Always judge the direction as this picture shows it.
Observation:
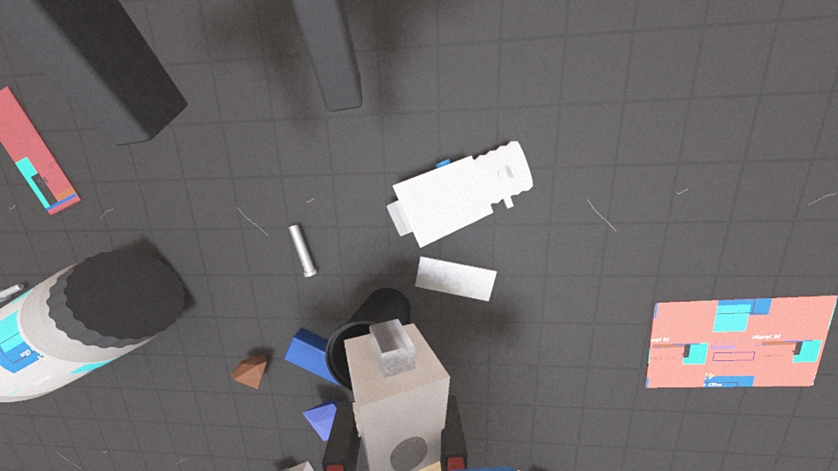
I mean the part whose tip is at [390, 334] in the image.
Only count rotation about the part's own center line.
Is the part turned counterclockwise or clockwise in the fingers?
counterclockwise

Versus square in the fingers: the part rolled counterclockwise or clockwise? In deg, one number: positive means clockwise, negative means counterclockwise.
-19.1
